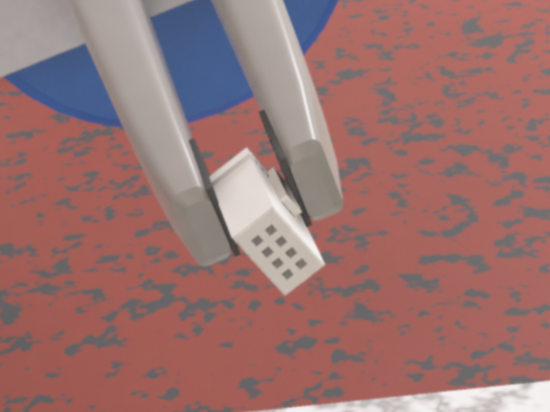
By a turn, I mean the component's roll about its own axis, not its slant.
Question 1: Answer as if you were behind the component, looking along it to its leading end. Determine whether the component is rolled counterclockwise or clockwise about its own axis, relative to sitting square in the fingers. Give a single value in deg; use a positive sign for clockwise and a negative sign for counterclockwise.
17
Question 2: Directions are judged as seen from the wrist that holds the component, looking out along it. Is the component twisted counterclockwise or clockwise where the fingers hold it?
Clockwise
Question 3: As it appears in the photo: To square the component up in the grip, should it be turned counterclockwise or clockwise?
Clockwise
